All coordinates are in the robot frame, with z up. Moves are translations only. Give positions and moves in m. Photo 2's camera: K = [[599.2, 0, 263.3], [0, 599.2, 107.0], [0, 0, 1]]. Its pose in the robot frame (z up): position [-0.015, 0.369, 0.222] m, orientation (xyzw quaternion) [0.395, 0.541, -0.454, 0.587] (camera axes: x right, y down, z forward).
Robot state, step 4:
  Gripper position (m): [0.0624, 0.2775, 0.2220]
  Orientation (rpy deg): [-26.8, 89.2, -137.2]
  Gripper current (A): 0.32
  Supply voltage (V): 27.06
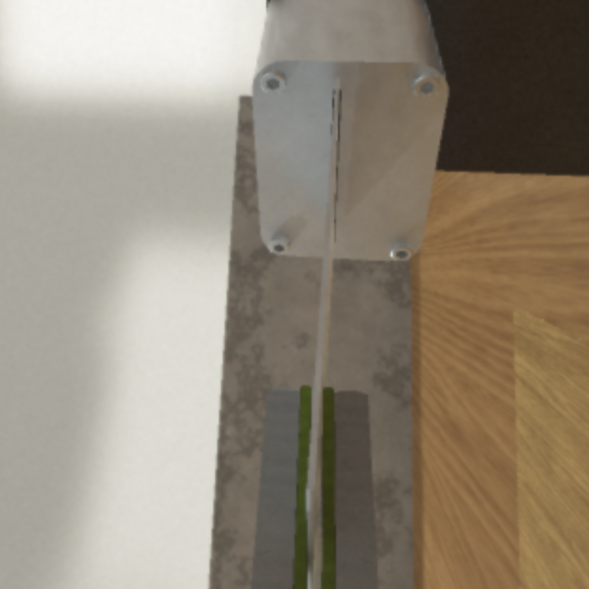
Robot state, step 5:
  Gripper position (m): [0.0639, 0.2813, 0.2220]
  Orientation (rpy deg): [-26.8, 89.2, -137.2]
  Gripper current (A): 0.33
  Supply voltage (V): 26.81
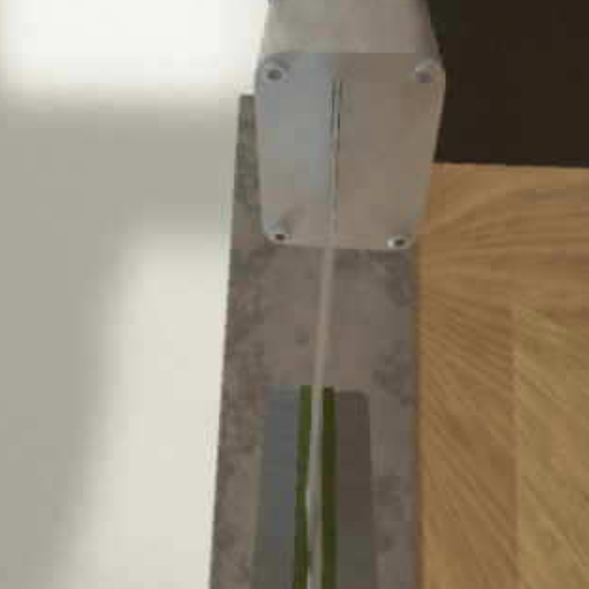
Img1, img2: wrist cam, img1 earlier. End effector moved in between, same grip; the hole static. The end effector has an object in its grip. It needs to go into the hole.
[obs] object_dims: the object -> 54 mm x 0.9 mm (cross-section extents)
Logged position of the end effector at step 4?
[0.0624, 0.2775, 0.2220]

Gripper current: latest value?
0.33 A
